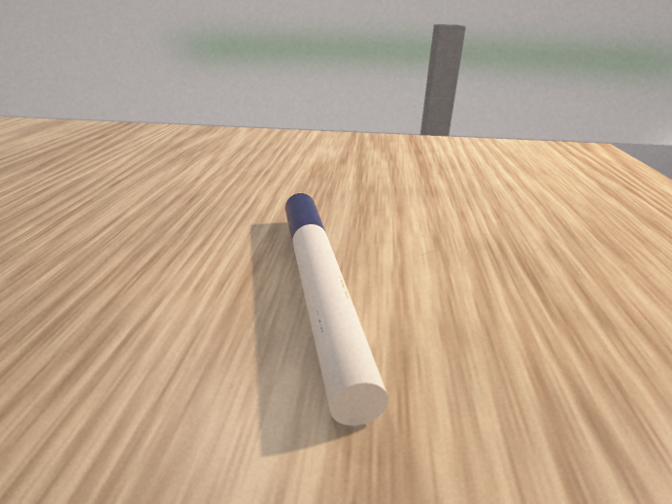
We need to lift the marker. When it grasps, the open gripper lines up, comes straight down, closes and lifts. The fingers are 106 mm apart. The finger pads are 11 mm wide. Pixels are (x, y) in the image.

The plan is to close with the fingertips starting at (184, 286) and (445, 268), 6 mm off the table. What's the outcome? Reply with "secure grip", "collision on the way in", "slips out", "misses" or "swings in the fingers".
secure grip
